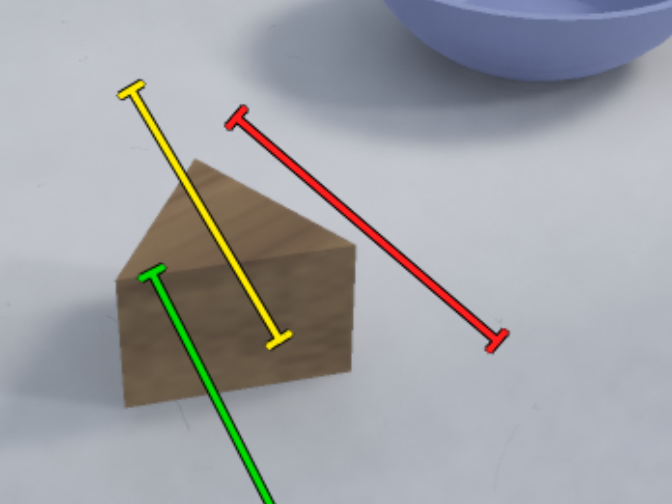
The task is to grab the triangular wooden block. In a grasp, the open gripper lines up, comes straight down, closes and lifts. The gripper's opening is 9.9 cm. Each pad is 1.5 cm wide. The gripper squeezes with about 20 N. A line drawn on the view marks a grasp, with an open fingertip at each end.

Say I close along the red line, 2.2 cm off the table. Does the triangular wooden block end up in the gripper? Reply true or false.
false
